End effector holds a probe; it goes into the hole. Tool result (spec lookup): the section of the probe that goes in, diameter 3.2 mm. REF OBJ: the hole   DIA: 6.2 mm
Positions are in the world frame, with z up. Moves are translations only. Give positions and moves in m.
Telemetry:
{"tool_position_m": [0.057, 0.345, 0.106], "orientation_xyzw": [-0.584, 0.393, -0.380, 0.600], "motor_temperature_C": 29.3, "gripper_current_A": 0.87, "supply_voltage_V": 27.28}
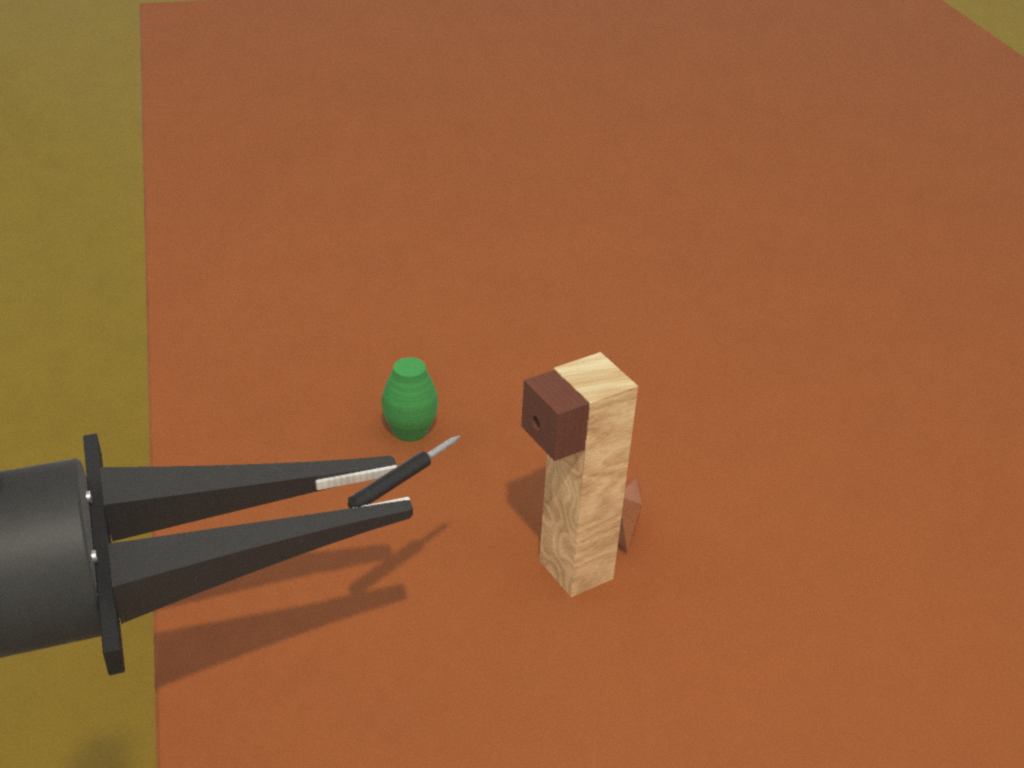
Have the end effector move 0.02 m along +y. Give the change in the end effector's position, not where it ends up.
[0.000, 0.020, 0.000]

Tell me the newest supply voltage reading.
27.28 V
